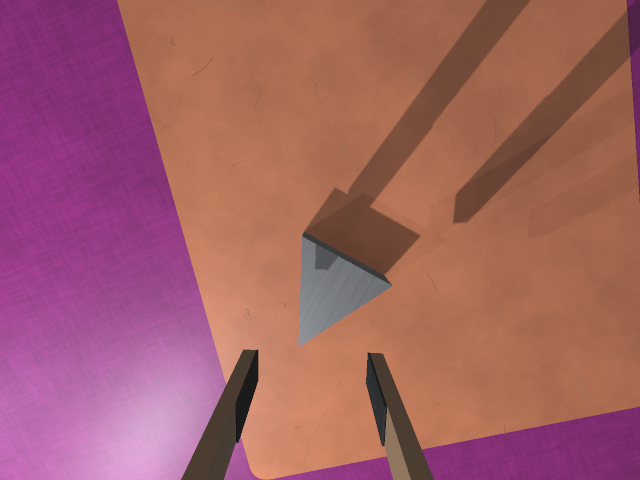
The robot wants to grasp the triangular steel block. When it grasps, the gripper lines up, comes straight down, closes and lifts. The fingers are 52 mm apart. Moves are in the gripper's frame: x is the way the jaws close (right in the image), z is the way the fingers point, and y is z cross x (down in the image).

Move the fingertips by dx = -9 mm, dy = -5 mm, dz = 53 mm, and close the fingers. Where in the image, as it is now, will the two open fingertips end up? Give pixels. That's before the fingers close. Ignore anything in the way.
(259, 313) and (340, 315)

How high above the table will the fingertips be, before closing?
9 mm

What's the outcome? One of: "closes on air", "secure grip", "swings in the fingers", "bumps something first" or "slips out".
bumps something first

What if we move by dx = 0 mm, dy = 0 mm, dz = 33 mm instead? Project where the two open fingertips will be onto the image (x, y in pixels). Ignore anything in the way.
(269, 334) and (358, 336)

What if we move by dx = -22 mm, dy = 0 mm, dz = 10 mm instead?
(218, 353) and (319, 355)

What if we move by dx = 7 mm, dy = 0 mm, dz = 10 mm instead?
(275, 354) and (376, 357)

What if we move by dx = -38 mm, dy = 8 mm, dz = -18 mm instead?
(162, 403) and (284, 406)
